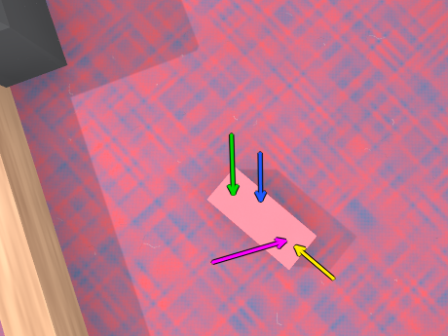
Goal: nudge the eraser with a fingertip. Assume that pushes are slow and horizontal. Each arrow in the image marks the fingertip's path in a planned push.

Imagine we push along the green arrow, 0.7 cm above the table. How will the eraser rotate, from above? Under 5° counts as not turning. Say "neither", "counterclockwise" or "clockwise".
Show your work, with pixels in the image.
The push goes from (231, 134) to (233, 193).
In the image, it goes mostly down.
The center of mass is at (262, 217).
The push's line passes left of the center of mass.
Pushing down, left of the center of mass, turns it counterclockwise.
Answer: counterclockwise
